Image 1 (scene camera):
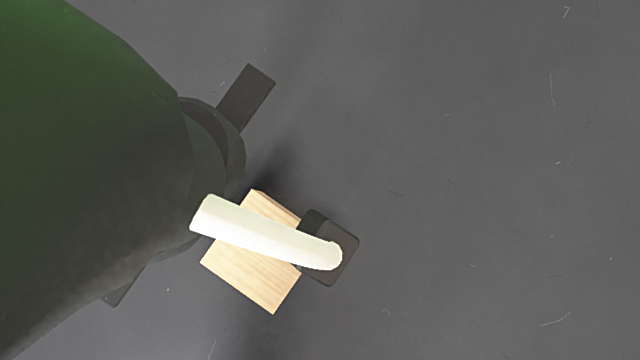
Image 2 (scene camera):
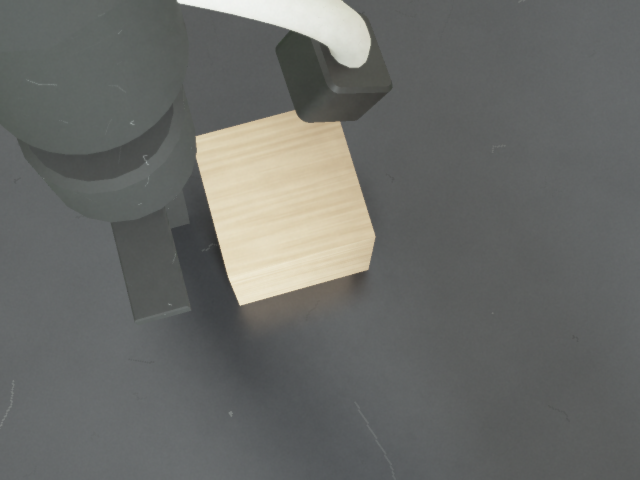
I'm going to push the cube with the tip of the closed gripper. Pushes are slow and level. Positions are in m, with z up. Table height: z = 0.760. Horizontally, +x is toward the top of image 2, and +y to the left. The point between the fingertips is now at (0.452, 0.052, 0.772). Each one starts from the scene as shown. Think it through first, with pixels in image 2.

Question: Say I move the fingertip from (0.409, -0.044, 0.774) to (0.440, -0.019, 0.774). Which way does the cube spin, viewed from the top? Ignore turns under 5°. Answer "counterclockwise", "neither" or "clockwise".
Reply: Center of mass: (284, 207)
Path: (404, 317) to (342, 242)
Looking along the push, its line passes 0.012 m right of the center of mass.
Pushing on the right turns it counterclockwise.
Answer: counterclockwise

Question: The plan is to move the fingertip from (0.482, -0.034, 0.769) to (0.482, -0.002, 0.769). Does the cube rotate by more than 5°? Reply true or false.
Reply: Center of mass: (284, 207)
Path: (377, 148) to (301, 149)
Looking along the push, its line passes 0.031 m right of the center of mass.
Pushing on the right turns it counterclockwise.
Answer: true

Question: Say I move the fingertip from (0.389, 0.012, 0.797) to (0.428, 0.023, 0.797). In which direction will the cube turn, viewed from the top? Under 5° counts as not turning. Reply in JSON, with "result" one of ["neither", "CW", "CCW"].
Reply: Center of mass: (284, 207)
Path: (260, 359) to (232, 257)
Looking along the push, its line passes 0.025 m left of the center of mass.
Pushing on the left turns it clockwise.
Answer: {"result": "CW"}
